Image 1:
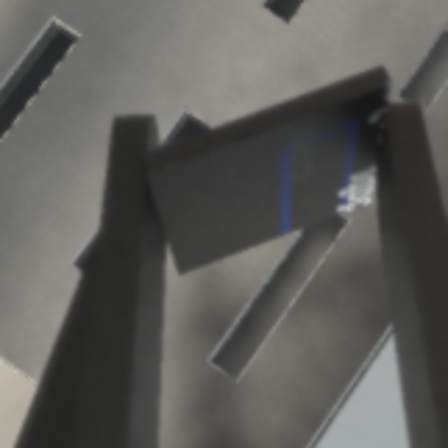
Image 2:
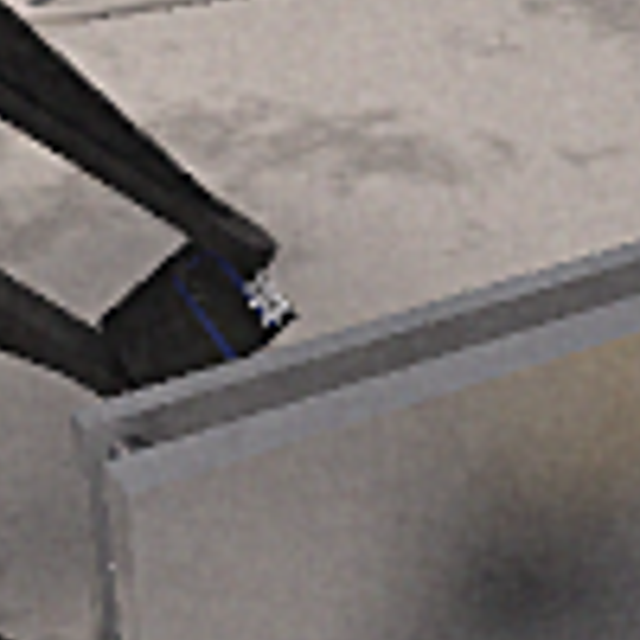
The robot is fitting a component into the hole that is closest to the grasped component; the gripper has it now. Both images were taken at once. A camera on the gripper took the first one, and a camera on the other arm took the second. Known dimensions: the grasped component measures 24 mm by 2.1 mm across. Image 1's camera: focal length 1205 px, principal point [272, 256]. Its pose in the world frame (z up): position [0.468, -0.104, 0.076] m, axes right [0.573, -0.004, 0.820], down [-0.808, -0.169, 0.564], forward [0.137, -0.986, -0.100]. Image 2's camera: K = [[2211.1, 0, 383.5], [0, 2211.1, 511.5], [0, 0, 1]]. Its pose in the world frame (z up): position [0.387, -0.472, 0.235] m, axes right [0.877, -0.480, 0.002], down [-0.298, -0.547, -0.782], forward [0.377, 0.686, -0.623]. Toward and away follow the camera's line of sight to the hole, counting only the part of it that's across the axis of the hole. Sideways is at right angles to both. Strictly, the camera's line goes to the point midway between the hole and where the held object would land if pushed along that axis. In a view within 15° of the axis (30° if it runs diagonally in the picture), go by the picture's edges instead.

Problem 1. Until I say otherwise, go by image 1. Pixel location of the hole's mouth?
[279, 289]

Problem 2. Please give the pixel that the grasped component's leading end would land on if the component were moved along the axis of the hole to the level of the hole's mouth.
[273, 262]

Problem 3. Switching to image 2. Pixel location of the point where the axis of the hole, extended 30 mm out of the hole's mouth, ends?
[188, 328]

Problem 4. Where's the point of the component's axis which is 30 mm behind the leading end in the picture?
[163, 278]

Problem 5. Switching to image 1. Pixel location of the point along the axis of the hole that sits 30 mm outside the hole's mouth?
[280, 250]

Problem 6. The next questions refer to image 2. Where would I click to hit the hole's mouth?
[284, 441]

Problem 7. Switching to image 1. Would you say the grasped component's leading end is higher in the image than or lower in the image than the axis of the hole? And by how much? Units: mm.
Higher, 4 mm

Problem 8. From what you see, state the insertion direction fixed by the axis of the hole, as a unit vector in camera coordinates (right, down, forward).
[0.00, 0.17, 0.99]

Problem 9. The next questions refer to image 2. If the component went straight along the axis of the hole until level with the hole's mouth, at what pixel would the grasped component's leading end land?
[302, 453]

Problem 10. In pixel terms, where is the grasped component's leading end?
[230, 369]

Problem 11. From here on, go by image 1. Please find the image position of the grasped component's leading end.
[272, 231]

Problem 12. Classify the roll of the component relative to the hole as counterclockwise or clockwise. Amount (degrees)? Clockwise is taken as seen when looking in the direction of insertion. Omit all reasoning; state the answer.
Clockwise, 33 deg

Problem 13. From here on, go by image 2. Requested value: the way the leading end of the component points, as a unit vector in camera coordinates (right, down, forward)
[0.38, 0.50, -0.77]

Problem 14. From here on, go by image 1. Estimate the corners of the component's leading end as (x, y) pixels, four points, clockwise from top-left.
[172, 260], [364, 187], [371, 202], [178, 276]

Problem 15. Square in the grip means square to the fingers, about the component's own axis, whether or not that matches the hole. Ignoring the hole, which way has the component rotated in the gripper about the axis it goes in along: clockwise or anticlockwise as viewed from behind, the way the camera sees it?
anticlockwise

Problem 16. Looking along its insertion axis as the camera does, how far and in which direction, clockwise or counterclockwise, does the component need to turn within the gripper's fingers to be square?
It needs to turn 19° clockwise in the fingers.

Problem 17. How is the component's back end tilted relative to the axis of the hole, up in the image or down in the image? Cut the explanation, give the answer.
Up

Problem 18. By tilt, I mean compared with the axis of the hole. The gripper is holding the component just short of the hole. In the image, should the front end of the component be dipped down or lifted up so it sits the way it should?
up

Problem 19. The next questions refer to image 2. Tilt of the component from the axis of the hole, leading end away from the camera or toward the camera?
Toward

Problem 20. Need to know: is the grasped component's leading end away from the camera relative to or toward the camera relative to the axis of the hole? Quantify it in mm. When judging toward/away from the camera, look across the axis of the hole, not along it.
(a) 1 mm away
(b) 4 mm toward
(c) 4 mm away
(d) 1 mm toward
c
